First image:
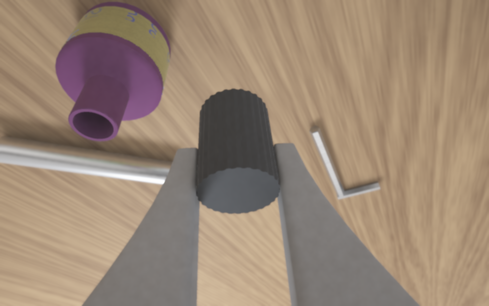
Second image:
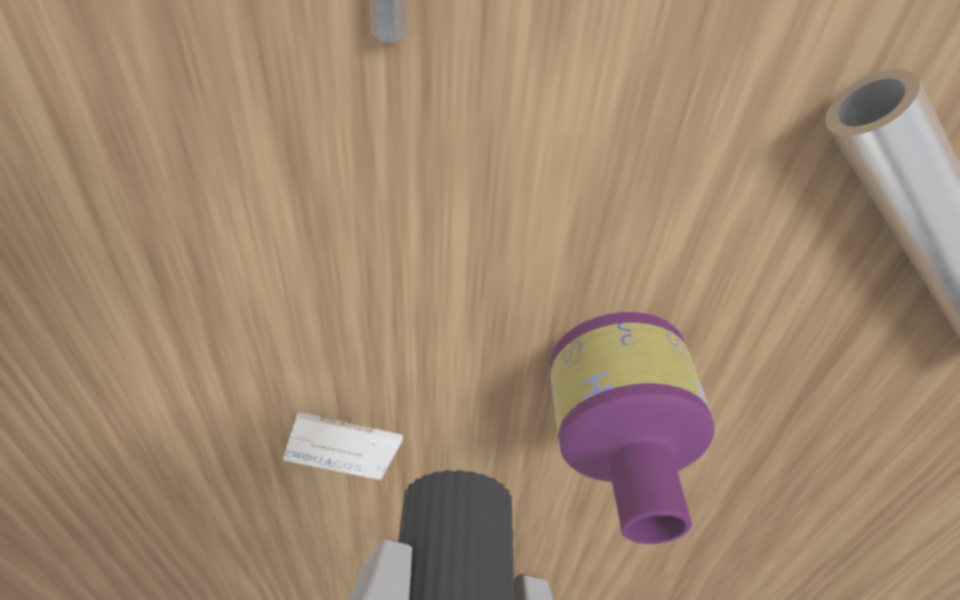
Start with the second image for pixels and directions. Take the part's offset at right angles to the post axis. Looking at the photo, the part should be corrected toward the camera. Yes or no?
No
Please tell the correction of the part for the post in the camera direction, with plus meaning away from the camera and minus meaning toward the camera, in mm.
+23 mm
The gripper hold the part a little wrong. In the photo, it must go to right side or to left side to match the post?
Right side
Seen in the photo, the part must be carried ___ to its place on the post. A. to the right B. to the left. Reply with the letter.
A
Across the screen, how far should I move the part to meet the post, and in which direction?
38 mm to the right
